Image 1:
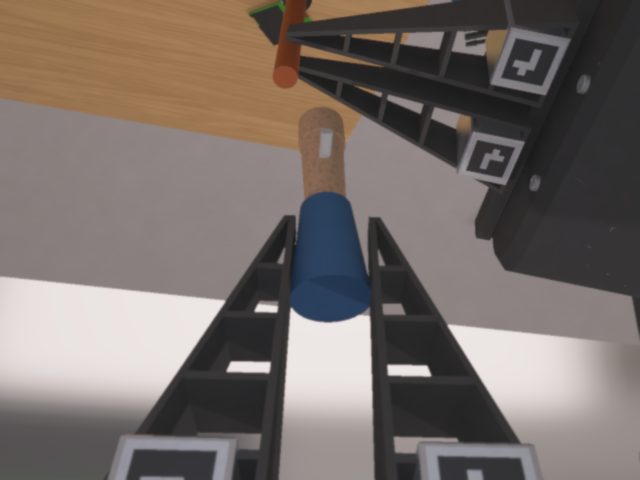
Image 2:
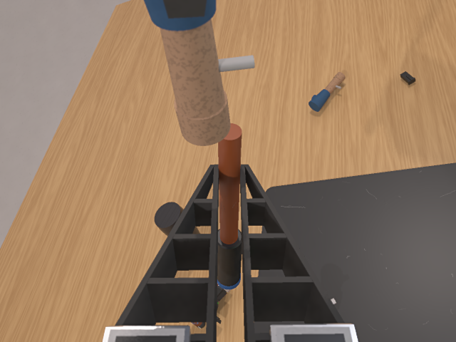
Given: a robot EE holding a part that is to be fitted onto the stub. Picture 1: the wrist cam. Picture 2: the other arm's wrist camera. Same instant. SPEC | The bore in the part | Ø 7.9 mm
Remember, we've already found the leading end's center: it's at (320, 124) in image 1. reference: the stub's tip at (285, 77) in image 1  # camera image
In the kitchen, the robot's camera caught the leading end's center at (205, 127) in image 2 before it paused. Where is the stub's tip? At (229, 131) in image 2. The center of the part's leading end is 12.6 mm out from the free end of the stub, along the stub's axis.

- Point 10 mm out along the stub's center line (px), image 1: (282, 94)
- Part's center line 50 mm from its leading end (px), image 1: (328, 262)
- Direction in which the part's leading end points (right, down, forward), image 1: [-0.05, -0.75, 0.66]
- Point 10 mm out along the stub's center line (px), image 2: (230, 105)
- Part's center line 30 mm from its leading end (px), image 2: (186, 26)
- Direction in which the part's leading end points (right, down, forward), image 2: [0.08, 0.59, 0.80]
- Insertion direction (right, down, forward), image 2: [-0.02, 0.66, 0.75]
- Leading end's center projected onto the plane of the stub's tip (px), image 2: (207, 160)
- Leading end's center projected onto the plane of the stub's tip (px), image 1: (322, 101)
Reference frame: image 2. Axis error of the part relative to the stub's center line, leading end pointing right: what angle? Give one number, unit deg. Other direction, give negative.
5
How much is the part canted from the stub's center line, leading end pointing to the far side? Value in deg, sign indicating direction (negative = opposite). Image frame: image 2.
4
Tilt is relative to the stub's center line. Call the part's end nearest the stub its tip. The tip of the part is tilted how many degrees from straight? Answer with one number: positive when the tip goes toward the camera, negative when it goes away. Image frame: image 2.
-4°
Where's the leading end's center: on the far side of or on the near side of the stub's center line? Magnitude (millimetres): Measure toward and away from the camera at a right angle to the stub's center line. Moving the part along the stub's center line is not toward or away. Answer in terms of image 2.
Near side, 11.5 mm
